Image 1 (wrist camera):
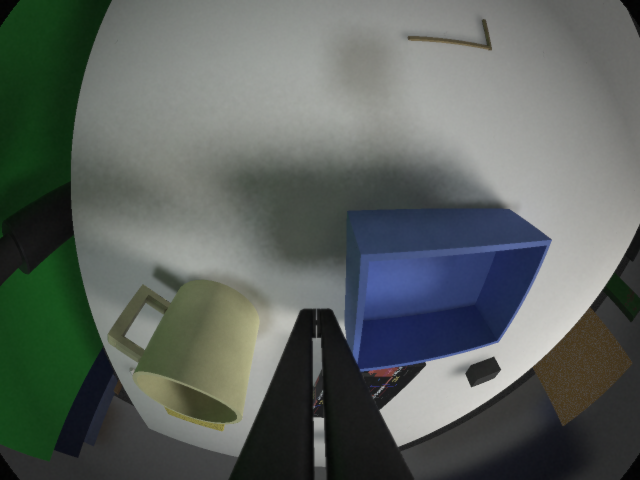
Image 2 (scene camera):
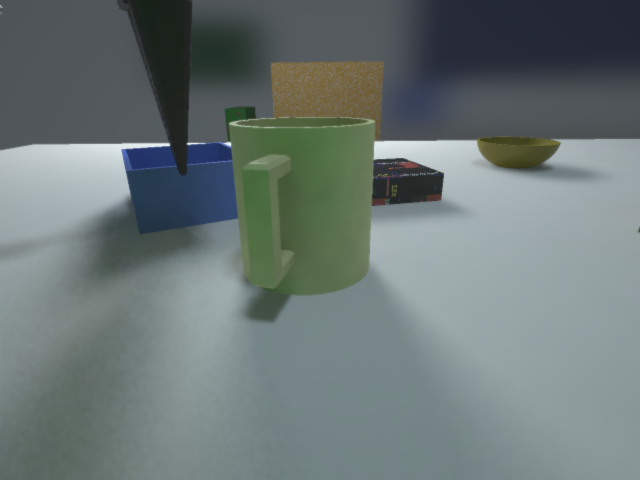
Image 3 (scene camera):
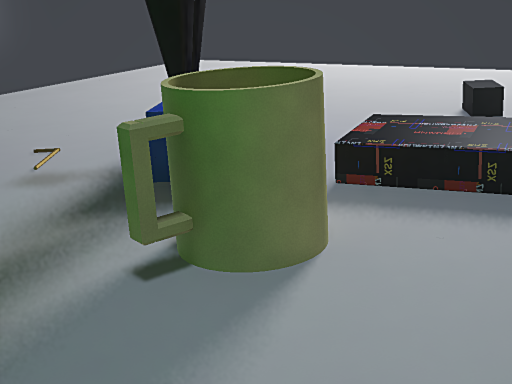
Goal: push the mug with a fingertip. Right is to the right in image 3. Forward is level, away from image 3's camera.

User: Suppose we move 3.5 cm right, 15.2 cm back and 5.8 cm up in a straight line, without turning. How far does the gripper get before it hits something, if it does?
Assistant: About 6.3 cm
